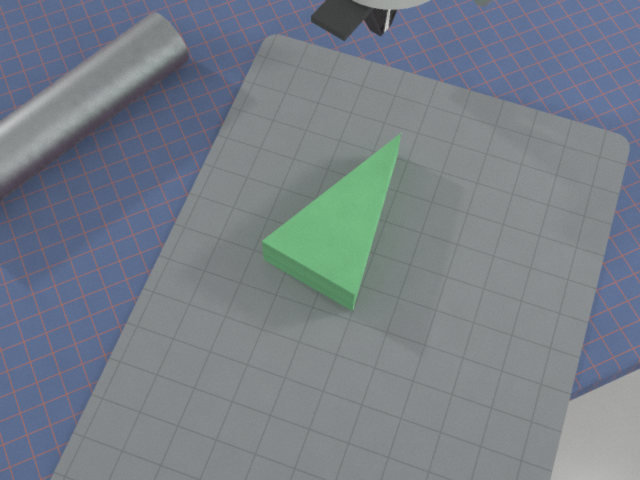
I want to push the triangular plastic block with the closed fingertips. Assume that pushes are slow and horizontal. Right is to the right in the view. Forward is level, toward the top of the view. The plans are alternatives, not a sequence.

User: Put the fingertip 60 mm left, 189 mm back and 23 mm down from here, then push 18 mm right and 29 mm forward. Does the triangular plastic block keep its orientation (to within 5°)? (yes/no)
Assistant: yes

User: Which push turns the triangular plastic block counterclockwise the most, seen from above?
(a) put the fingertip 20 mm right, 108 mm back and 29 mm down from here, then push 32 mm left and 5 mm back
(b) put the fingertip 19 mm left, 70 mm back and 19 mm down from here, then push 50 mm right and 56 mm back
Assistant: (a)

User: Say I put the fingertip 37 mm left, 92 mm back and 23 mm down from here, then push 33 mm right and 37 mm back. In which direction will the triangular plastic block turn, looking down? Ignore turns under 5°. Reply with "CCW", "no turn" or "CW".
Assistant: CW

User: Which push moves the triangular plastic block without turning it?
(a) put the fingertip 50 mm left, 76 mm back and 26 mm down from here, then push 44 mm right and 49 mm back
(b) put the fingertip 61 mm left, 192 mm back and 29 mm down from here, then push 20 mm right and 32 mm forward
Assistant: (b)

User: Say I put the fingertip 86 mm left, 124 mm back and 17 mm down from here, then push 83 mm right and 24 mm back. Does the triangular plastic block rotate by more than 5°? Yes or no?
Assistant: Yes

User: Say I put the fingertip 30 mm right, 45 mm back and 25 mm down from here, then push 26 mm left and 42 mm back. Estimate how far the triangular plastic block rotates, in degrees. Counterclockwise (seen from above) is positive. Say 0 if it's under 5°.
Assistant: 0

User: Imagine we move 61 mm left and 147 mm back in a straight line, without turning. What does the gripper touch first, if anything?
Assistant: Nothing

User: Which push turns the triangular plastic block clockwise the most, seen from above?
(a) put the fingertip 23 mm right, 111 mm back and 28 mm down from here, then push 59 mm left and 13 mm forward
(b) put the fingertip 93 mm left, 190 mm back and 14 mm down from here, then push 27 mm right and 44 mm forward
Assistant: (b)

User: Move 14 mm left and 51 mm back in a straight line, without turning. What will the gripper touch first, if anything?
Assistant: Nothing

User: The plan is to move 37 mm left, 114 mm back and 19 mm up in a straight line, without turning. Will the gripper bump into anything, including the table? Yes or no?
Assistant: No
